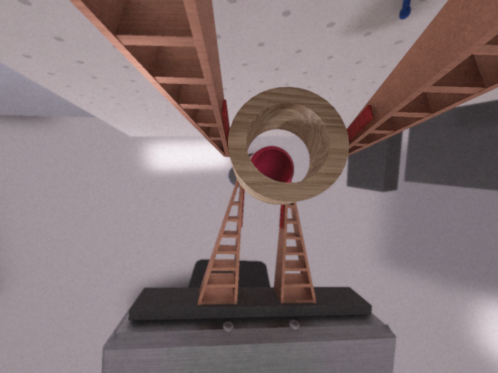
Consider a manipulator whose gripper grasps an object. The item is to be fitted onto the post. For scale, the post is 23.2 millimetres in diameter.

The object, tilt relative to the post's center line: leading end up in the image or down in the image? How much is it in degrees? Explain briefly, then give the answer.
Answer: Leading end at (277, 159)
20 mm back along its center line: (287, 142)
If it were straight, that would be at (295, 153)
The difference has a component of 12.2 px up in the image
At about 2.97 px/mm, that's 12.2 / 2.97 = 4.1 mm
Its tail end leans asin(4.1 / 20) = 12° that way, so its leading end points down in the image
Answer: Down, 12 deg
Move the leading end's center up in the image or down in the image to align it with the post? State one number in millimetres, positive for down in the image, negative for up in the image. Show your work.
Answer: Leading end at (277, 159), post at (273, 168)
Gap along the axis ≈ 8.6 mm
Pushed straight on, it lands at (272, 161)
Its miss has a component of 7.7 px up in the image
Scale that way ≈ 2.06 px/mm
Offset = 7.7 / 2.06 = 3.7 mm
Answer: +3.7
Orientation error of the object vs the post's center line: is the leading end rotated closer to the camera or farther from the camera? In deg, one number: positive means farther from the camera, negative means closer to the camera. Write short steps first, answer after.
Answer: Leading end at (277, 159)
20 mm back along its center line: (287, 142)
If it were straight, that would be at (295, 153)
The difference has a component of 5.2 px closer to the camera
At about 2.84 px/mm, that's 5.2 / 2.84 = 1.8 mm
Its tail end leans asin(1.8 / 20) = 5° that way, so its leading end points farther from the camera
Answer: +5
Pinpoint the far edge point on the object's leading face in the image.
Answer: (321, 146)
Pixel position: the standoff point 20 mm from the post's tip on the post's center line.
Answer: (287, 166)
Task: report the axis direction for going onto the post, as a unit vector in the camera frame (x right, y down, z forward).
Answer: [-0.12, -0.03, 0.99]
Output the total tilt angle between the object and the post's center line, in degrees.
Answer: 13 deg
